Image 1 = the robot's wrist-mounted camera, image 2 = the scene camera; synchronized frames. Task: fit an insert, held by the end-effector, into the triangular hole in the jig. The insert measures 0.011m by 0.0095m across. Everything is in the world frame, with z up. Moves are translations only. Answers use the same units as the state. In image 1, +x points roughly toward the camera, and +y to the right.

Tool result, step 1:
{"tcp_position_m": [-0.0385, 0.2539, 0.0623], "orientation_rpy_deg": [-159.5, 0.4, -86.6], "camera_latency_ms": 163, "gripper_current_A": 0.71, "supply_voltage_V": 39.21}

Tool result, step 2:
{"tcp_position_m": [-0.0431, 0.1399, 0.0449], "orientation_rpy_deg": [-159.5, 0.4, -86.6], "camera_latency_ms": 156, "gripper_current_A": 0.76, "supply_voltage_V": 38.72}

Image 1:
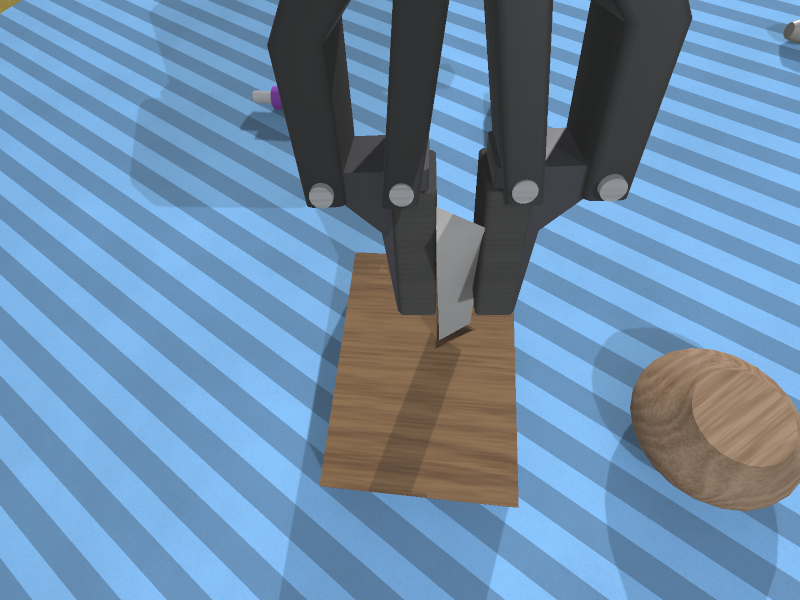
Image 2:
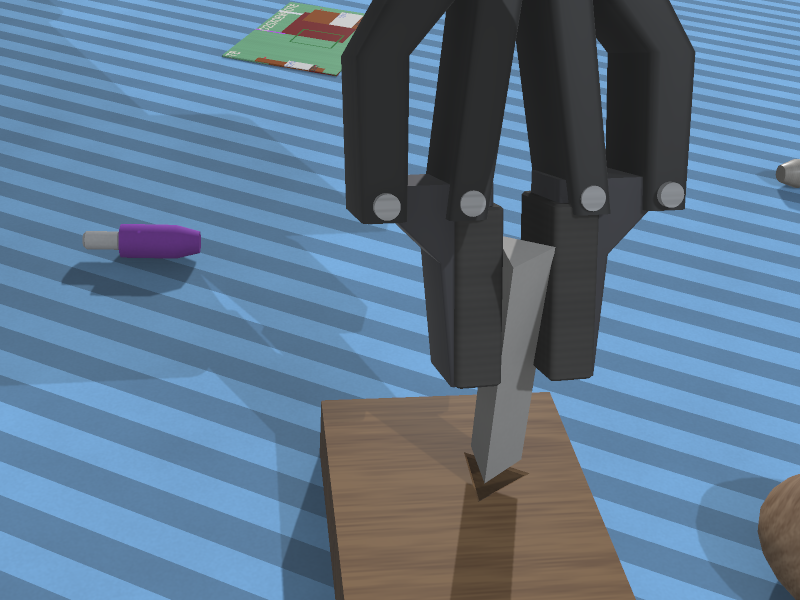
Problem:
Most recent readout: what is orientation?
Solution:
[-159.5, 0.4, -86.6]

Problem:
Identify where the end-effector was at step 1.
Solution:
[-0.0385, 0.2539, 0.0623]

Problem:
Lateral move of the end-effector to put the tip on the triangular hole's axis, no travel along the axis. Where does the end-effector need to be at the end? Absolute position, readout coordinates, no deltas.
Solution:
[-0.0429, 0.1399, 0.0449]
